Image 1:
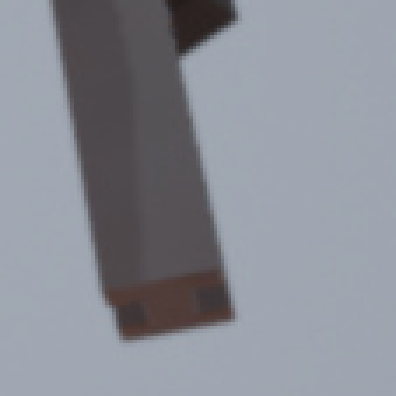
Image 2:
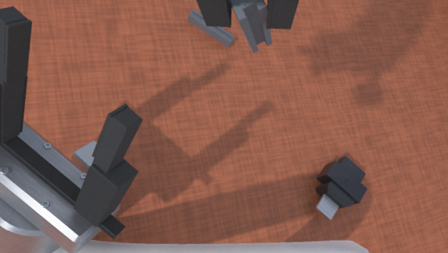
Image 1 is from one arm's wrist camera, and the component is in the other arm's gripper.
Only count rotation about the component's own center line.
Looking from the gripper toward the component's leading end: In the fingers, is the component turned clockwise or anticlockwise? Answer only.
Anticlockwise

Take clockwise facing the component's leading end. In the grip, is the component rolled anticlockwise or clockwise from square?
Clockwise

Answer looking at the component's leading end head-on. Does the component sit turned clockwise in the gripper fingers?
Yes

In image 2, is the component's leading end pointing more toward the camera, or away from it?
Away
